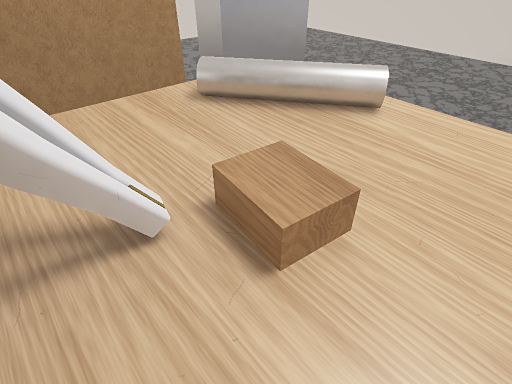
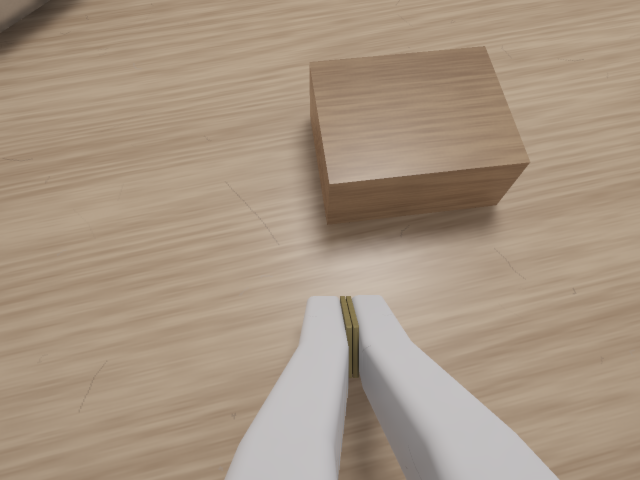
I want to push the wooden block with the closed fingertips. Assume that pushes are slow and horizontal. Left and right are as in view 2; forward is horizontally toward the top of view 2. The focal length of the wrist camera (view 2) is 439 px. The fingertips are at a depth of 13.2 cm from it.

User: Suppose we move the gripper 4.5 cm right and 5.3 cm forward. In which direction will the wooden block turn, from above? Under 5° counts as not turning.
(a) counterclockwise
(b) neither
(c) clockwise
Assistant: a

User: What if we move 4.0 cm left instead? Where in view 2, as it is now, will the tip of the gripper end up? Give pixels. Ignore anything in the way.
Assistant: (212, 317)

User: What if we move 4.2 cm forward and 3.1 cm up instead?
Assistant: (349, 139)

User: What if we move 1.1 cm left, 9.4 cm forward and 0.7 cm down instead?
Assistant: (311, 91)

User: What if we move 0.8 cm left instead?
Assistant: (318, 317)
